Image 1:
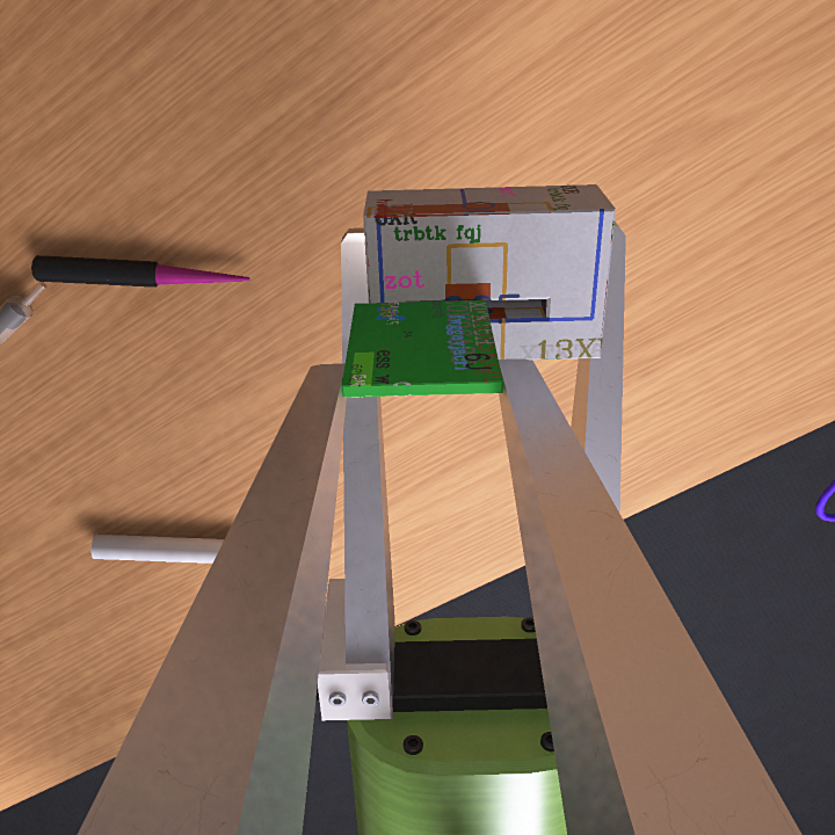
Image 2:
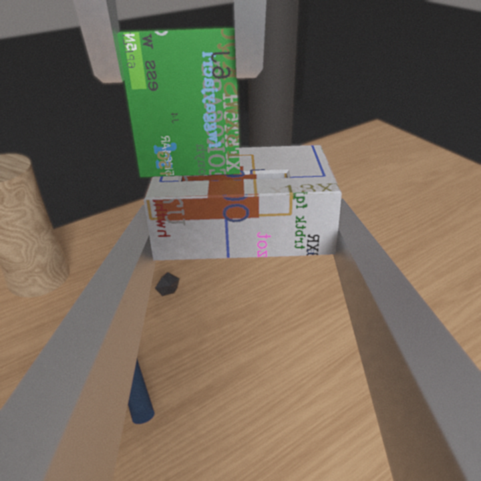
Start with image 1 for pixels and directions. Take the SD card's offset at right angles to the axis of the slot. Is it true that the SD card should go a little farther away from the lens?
Yes

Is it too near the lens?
Yes

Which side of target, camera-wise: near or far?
Near.

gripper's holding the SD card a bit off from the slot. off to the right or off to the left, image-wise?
to the left
